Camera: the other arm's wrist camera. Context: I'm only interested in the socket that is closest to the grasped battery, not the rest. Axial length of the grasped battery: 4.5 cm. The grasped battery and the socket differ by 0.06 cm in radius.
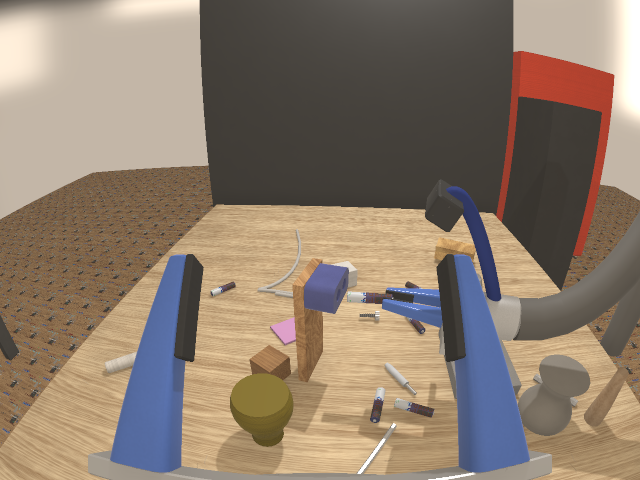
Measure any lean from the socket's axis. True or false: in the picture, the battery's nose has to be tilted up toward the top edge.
True

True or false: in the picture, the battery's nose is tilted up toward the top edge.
False

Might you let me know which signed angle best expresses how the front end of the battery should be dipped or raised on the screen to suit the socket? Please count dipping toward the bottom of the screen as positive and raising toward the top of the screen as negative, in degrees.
-6°

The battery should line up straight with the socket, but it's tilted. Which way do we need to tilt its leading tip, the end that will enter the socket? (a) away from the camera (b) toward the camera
a

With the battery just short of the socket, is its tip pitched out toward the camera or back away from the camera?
Out toward the camera

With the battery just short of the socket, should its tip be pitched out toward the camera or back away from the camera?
Back away from the camera
